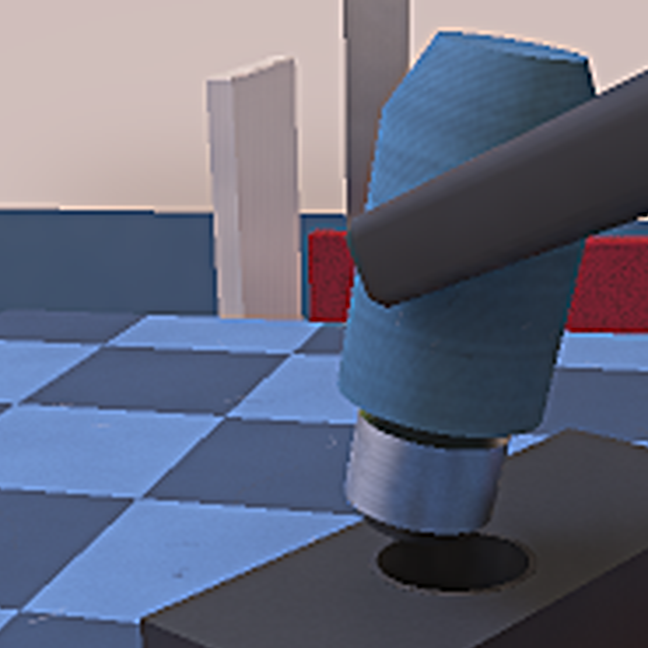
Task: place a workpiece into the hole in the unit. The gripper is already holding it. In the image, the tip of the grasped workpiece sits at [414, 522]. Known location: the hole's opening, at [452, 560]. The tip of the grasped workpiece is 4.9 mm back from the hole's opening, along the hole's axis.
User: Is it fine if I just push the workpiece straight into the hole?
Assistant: Not yet. Tilt the workpiece's tail end 10.2 degrees left, pivoting on its leading end. Shift the workpiece 4 mm right and 1 mm away from the camera. Then guide it straight in.
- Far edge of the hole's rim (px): [452, 531]
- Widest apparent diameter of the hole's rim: 153 px
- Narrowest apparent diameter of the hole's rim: 61 px
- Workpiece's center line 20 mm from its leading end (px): [451, 342]
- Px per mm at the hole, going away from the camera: 3.6
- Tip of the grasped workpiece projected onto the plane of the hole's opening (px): [413, 563]
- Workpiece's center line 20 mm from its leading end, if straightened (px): [416, 339]
